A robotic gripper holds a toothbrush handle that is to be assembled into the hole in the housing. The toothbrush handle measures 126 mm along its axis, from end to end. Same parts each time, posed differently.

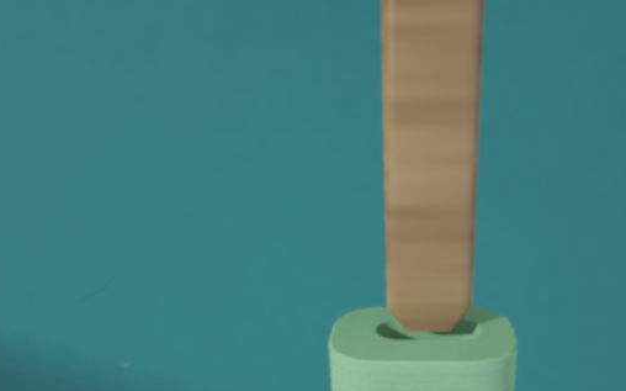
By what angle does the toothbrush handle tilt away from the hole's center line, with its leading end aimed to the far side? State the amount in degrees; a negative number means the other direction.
0.0
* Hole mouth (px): (429, 329)

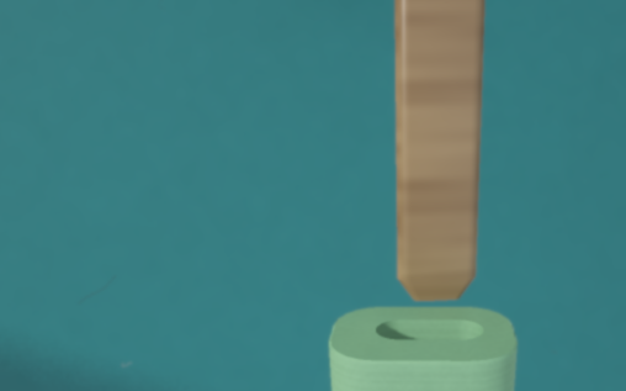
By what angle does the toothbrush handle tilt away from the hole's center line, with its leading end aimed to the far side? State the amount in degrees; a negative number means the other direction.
-5.1
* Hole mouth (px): (429, 329)

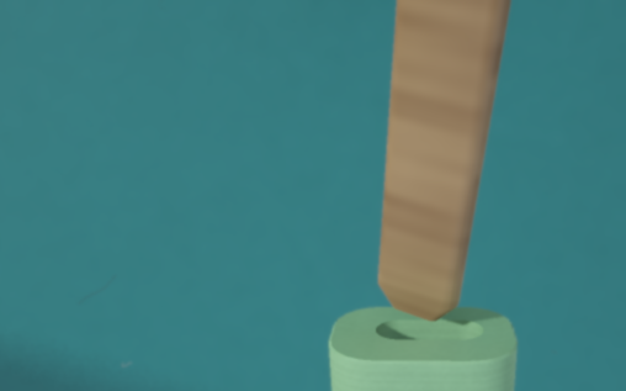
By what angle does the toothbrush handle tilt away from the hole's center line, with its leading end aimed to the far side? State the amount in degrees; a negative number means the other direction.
+16.6
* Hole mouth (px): (429, 329)

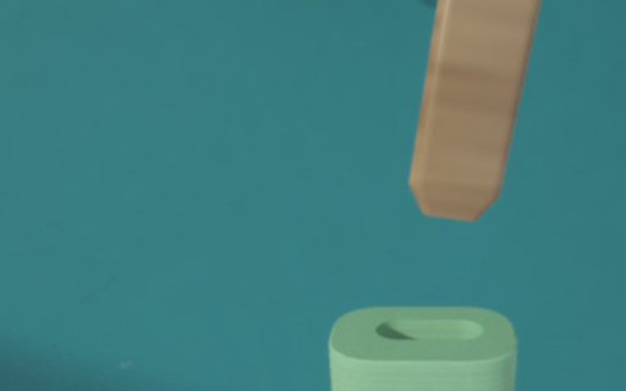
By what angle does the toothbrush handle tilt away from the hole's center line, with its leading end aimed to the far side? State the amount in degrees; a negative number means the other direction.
-3.6
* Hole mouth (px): (429, 329)

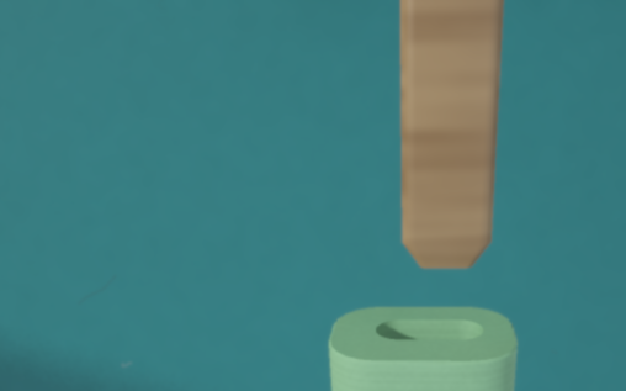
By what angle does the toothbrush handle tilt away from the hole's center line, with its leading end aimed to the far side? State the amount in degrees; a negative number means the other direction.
0.0
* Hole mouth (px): (429, 329)

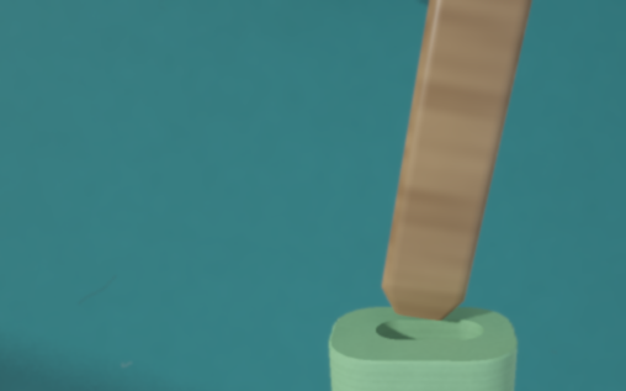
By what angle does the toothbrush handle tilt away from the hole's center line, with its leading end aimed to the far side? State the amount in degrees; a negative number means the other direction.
-1.0
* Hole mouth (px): (429, 329)

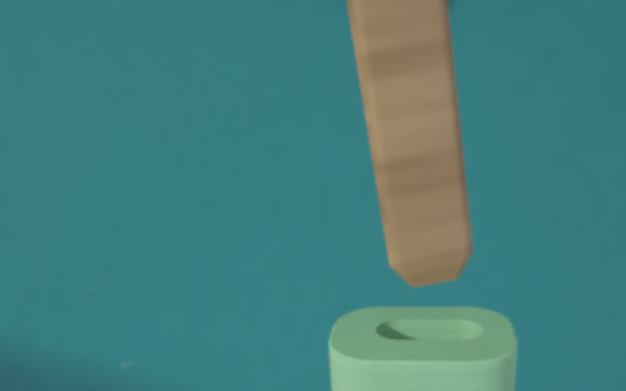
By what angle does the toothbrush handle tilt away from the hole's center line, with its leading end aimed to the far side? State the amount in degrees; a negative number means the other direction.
+1.2
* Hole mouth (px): (429, 329)

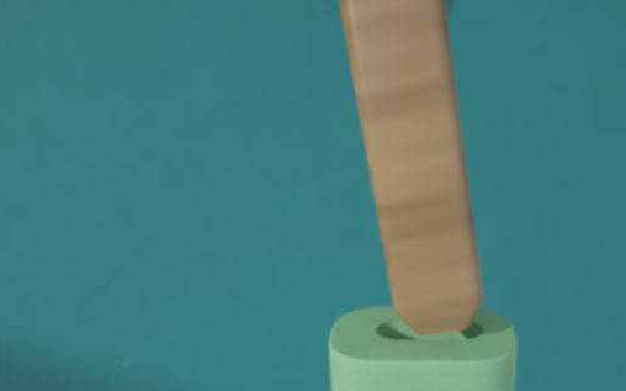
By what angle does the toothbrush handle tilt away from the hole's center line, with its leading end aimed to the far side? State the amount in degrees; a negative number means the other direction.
-6.1
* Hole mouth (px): (429, 329)
